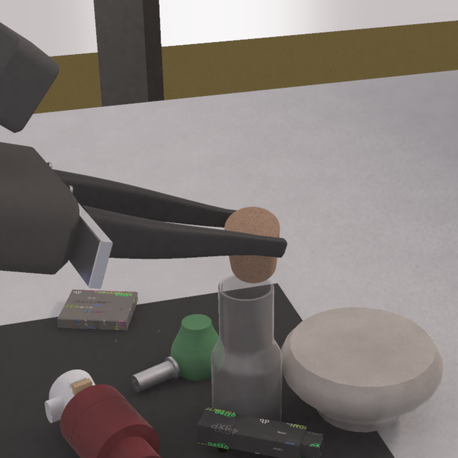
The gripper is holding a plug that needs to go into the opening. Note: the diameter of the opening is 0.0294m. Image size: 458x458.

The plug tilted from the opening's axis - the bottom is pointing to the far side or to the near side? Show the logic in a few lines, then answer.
If it were straight, the plug would be seen about 62° from end-on
It's seen about 34° from end-on
Its upper end leans 62 - 34 = 28° to the near side, so its bottom points to the far side
Final answer: far side
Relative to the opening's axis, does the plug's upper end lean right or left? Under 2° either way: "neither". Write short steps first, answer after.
Bottom at [253, 264]
30 mm back along its center line: [252, 233]
If it were straight, that would be at [253, 216]
The difference has a component of 1.3 px left
At about 1.82 px/mm, that's 1.3 / 1.82 = 0.7 mm
Its upper end leans asin(0.7 / 30) = 1° that way, so its bottom points right
Final answer: neither
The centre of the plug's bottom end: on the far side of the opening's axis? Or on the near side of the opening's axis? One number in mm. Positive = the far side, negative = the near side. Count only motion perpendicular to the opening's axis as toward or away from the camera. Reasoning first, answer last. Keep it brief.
Bottom at [253, 264], opening at [246, 286]
Gap along the axis ≈ 16.8 mm
Pushed straight in, it lands at [253, 289]
Its miss has a component of 3.3 px to the near side
Scale that way ≈ 0.85 px/mm
Offset = 3.3 / 0.85 = 3.9 mm
Final answer: -3.9
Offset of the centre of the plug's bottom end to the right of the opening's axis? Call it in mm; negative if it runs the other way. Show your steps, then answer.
Bottom at [253, 264], opening at [246, 286]
Gap along the axis ≈ 16.8 mm
Pushed straight in, it lands at [253, 289]
Its miss has a component of 7.7 px right
Scale that way ≈ 1.72 px/mm
Offset = 7.7 / 1.72 = 4.5 mm
Final answer: +4.5
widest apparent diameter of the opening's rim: 50 px
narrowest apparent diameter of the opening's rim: 25 px
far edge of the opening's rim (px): [246, 274]
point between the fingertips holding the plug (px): [267, 234]
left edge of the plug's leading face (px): [230, 264]
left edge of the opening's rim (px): [220, 286]
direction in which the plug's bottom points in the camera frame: [0.05, 0.60, 0.80]
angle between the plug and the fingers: 59°
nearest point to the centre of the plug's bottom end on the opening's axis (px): [245, 261]
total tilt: 27°
